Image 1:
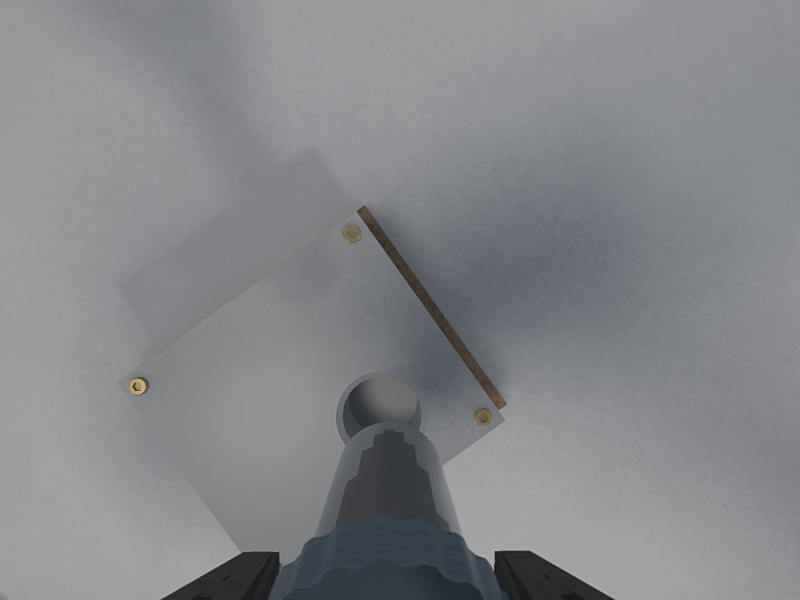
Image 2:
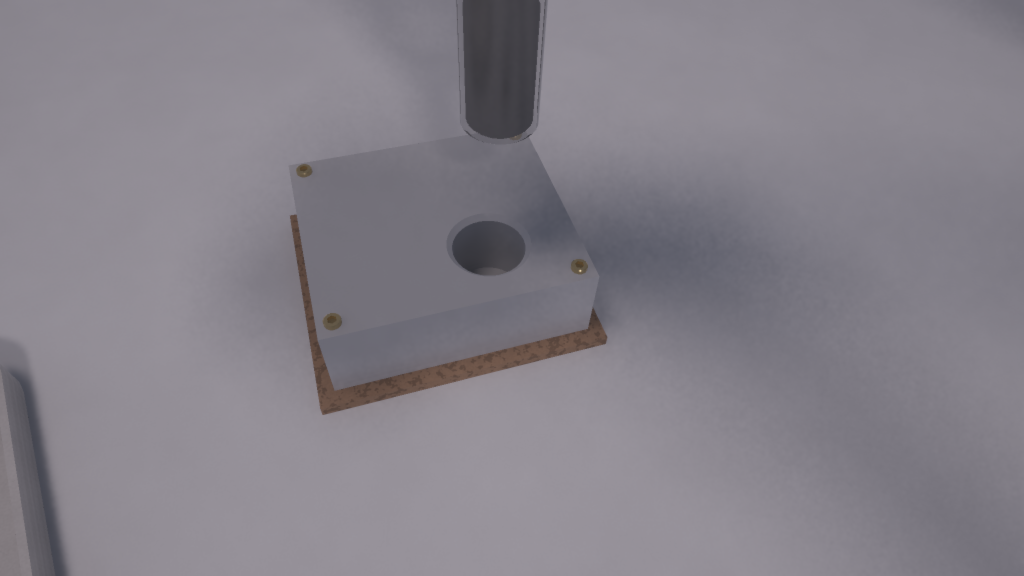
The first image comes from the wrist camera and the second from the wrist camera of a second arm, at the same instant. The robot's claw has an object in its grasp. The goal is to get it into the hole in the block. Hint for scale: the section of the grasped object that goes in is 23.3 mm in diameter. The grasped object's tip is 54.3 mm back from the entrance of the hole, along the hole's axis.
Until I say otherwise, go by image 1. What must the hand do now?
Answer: Move the object 2.5 mm left. Then slide it straight in.
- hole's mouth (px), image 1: (382, 417)
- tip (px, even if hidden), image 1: (389, 472)
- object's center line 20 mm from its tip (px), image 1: (389, 510)
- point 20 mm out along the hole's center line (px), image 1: (381, 433)
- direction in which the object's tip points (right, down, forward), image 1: [-0.01, -0.01, 1.00]
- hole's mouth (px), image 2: (488, 243)
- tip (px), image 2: (499, 121)
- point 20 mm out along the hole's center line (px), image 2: (489, 203)
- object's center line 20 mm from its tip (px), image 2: (500, 61)
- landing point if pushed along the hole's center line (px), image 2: (495, 244)
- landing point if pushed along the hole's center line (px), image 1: (389, 416)
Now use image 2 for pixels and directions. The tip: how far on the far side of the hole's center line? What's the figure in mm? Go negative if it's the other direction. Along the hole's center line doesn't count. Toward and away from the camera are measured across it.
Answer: -0.5
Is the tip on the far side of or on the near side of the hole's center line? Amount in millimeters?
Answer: 0.5 mm to the near side
